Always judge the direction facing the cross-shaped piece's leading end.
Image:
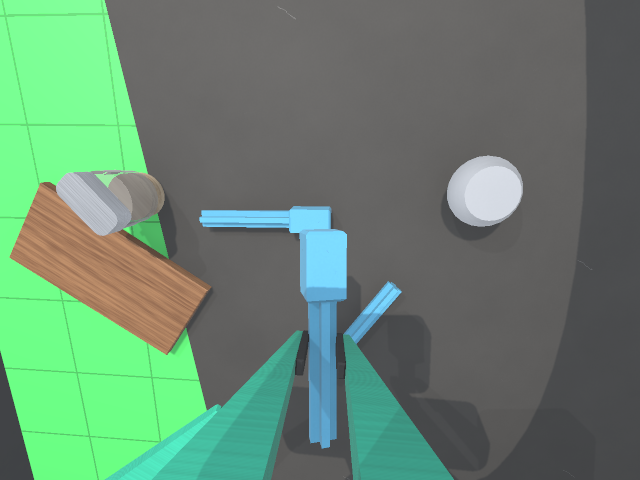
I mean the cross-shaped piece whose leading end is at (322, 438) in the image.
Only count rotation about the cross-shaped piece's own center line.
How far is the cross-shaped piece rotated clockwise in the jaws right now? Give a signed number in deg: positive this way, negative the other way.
15
